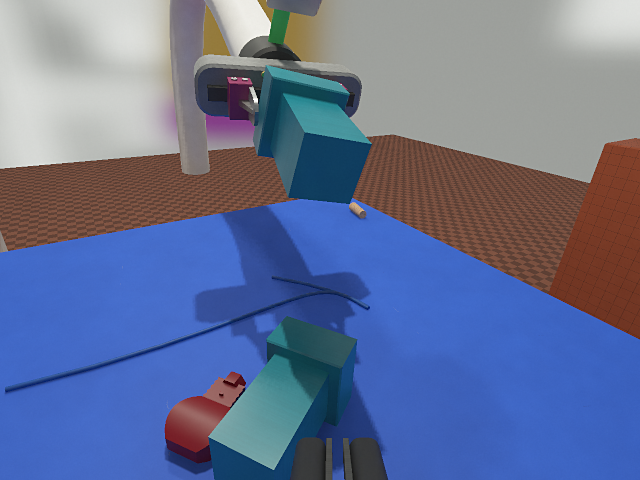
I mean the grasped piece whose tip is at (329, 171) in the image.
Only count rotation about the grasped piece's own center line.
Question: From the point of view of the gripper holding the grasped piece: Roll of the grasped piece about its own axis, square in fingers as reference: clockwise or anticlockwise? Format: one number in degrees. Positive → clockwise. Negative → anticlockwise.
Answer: -8.4
